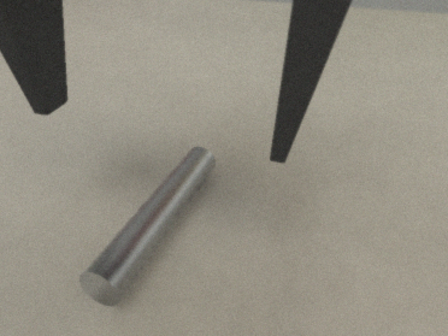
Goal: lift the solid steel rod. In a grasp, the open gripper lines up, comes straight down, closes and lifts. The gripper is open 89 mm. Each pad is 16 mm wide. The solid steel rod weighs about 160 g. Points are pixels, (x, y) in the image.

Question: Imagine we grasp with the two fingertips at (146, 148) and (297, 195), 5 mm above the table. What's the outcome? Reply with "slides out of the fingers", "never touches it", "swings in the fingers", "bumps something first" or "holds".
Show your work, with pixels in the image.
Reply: Way in: clear.
The fingers overlap it by 12 mm from their tips.
Width at the pads: 16 mm
Once gripped, the pads press on it head-on.
Weight: about 160 g
Center of mass: (160, 212), 45 mm horizontally from the middle of where it's gripped
The pads can hold that.
Answer: holds
